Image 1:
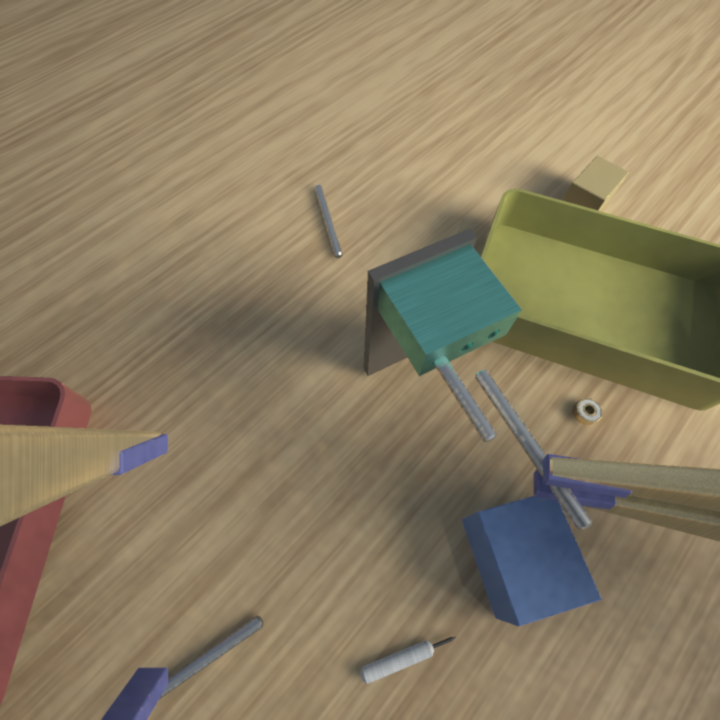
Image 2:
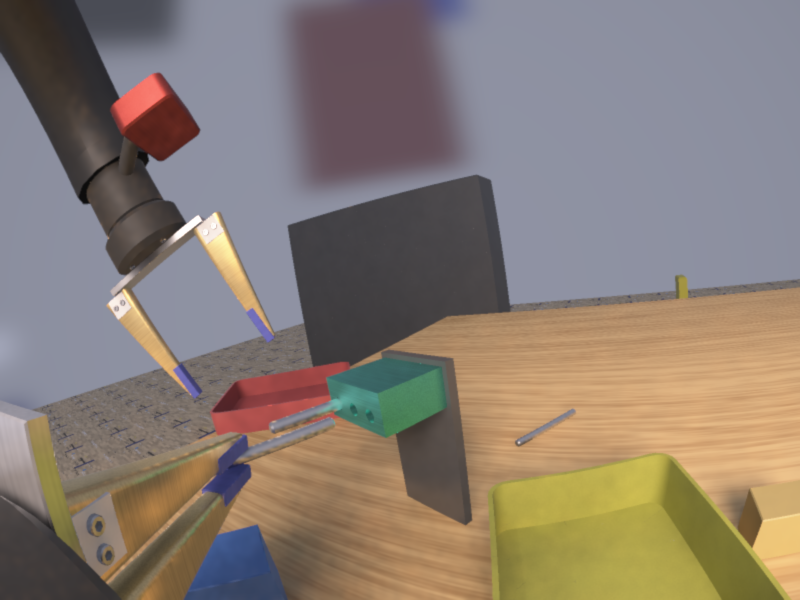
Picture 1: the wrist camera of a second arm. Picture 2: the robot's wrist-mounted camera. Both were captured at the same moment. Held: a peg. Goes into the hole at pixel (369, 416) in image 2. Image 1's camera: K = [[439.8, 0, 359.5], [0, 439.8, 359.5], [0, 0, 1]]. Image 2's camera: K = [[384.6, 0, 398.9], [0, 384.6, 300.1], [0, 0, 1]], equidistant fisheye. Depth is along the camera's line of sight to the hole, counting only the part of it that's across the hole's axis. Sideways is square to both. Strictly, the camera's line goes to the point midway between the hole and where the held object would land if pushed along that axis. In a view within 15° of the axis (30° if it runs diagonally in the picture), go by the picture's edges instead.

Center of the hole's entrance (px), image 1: x=493, y=334
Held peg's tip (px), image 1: x=479, y=372
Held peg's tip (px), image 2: x=333, y=422
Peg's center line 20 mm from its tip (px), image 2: x=297, y=436
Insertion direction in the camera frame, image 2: [0.76, -0.19, 0.62]
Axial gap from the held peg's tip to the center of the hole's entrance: 12.4 mm
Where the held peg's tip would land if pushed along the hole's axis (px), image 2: x=353, y=413
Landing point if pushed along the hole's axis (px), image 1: x=464, y=350

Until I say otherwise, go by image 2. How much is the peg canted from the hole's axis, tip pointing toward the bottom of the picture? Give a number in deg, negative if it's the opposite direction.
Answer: 0

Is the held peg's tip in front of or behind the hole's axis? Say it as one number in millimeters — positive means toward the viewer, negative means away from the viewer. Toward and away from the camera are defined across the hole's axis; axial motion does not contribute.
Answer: -14.8

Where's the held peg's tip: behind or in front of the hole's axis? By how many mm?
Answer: 14.8 mm behind

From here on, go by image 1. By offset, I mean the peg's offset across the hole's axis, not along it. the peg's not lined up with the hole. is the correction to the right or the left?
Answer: to the right
